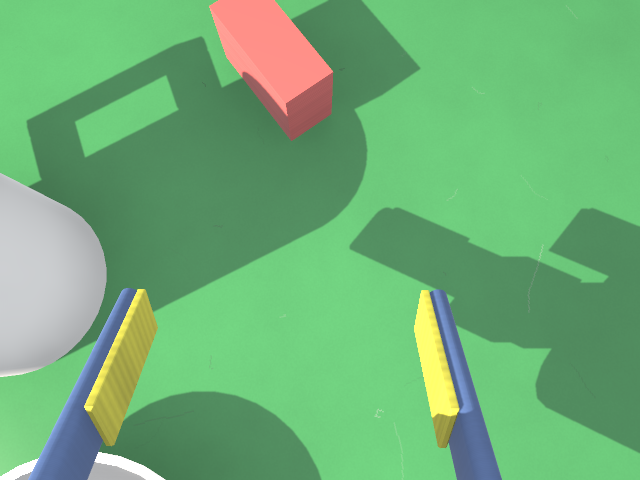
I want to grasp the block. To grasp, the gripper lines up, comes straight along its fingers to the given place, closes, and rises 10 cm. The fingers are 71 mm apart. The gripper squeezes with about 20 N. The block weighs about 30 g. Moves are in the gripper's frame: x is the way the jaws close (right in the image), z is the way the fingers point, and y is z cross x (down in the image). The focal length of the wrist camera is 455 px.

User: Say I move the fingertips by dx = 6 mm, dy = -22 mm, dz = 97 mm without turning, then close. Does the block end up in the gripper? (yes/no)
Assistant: yes
